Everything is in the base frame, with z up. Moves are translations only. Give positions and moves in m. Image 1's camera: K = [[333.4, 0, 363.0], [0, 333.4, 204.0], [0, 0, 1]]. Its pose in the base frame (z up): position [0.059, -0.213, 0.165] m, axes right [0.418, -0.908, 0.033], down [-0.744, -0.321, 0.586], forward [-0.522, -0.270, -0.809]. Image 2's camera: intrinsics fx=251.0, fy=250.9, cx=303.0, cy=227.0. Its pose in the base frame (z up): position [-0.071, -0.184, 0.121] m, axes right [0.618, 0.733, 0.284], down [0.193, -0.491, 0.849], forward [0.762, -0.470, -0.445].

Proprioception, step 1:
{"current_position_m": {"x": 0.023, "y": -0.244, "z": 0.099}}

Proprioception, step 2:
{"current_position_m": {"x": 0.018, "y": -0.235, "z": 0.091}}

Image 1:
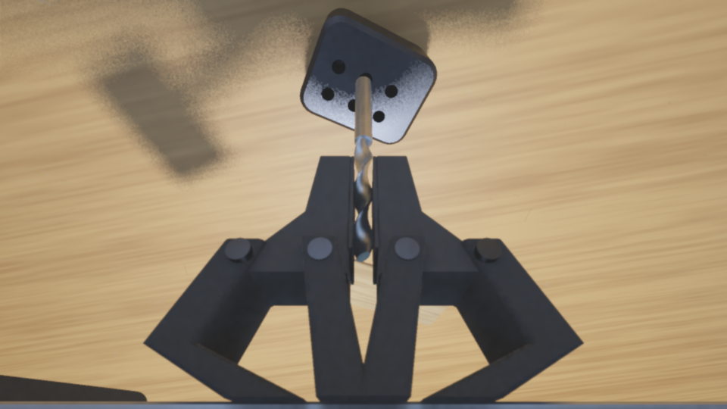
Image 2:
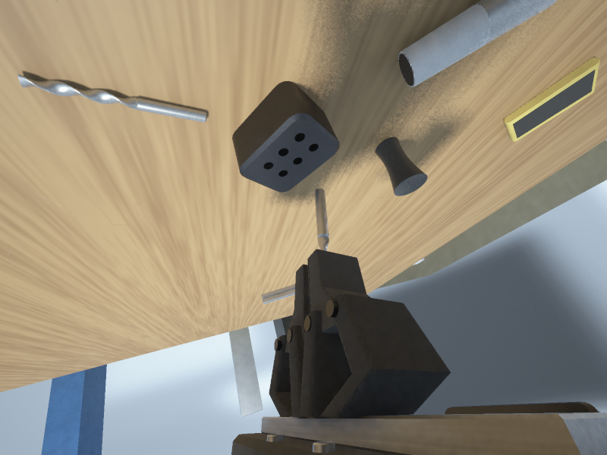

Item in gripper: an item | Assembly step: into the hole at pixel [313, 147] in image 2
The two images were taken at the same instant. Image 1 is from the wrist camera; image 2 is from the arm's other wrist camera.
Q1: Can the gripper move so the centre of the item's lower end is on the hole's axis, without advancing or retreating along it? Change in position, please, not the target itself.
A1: {"x": -0.004, "y": 0.008, "z": 0.000}

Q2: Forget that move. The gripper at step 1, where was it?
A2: {"x": 0.023, "y": -0.244, "z": 0.099}

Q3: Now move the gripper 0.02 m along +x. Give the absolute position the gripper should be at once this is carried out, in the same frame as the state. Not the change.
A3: {"x": 0.038, "y": -0.235, "z": 0.091}
